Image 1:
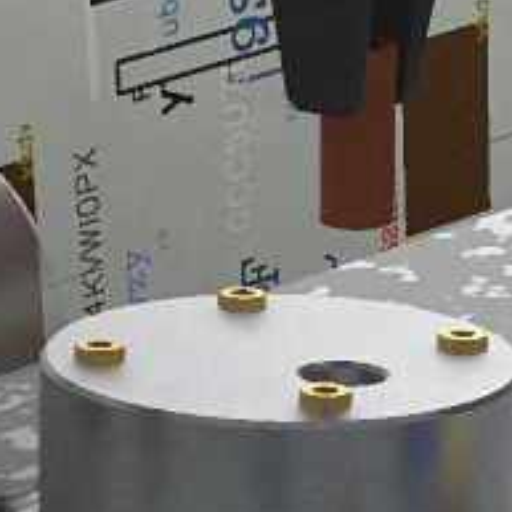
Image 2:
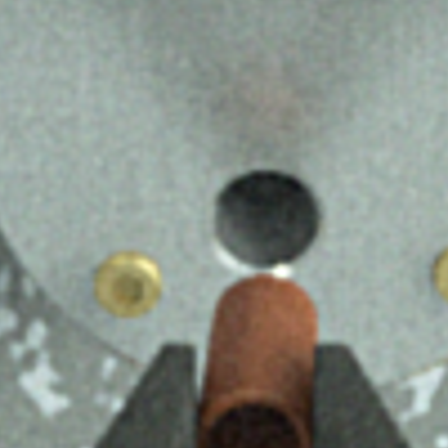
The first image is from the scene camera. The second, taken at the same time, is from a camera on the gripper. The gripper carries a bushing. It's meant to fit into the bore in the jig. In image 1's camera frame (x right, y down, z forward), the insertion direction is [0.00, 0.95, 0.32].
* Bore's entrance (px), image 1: (343, 373)
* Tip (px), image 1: (356, 220)
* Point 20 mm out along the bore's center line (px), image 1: (348, 225)
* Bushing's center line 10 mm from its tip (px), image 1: (357, 145)
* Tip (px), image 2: (265, 322)
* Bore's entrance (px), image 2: (265, 222)
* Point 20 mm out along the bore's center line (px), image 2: (265, 306)
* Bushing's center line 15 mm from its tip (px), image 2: (257, 398)
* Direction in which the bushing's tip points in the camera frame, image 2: [-0.05, -0.35, 0.94]
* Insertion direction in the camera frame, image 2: [-0.09, -0.36, 0.93]
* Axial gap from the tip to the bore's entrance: 20.8 mm
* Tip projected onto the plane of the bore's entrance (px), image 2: (265, 233)
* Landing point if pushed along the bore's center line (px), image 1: (351, 375)
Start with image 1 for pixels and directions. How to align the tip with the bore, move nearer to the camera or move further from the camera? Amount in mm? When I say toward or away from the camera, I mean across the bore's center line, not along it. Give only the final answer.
0.7 mm further
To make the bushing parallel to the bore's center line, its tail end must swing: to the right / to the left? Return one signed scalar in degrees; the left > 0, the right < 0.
-2
